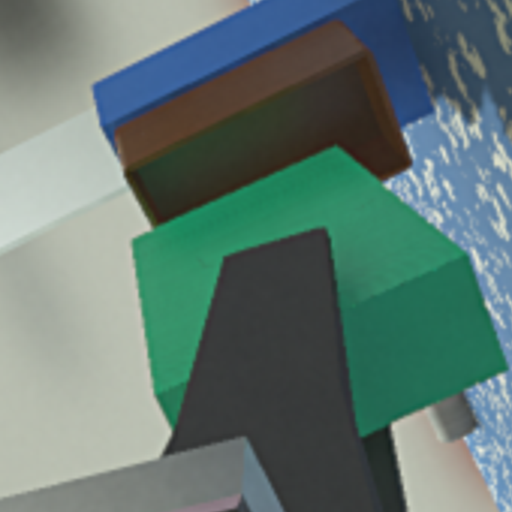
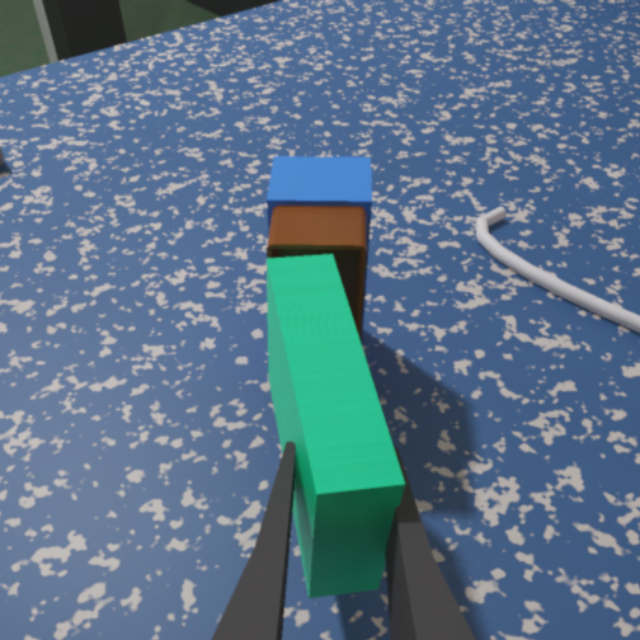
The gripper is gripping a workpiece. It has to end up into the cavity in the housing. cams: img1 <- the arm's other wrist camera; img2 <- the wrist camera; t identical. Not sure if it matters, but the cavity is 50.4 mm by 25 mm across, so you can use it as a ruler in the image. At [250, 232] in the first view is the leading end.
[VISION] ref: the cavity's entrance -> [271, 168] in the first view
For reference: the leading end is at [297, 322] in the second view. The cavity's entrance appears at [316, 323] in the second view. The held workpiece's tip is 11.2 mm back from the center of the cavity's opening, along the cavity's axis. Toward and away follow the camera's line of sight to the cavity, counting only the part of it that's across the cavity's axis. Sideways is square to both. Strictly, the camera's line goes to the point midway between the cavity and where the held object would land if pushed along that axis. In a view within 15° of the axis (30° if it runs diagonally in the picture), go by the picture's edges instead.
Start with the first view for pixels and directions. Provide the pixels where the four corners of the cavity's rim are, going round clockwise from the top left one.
[129, 172], [366, 55], [407, 164], [184, 272]

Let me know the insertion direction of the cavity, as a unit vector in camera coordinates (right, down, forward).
[-0.19, -0.52, 0.83]

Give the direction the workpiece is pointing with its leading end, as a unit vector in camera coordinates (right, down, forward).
[-0.14, -0.34, 0.93]

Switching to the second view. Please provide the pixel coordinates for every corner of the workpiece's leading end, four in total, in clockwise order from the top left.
[266, 258], [332, 254], [323, 374], [268, 379]

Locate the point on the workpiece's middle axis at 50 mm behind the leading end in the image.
[330, 457]

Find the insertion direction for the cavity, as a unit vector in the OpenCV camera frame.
[0.05, -0.78, 0.62]

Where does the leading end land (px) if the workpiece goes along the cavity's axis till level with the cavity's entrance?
[300, 298]

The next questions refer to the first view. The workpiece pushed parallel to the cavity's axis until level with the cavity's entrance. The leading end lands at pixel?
[239, 208]

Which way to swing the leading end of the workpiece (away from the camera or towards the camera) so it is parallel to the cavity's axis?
towards

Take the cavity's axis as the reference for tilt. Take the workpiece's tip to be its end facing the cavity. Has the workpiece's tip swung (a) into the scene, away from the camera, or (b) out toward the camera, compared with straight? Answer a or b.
a

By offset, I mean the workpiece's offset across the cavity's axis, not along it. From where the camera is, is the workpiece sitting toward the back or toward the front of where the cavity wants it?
back

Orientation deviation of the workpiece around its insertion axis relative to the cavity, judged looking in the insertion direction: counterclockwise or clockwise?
clockwise

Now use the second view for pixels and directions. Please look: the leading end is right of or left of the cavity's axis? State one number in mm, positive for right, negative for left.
-5

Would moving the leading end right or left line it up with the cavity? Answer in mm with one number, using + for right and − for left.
5
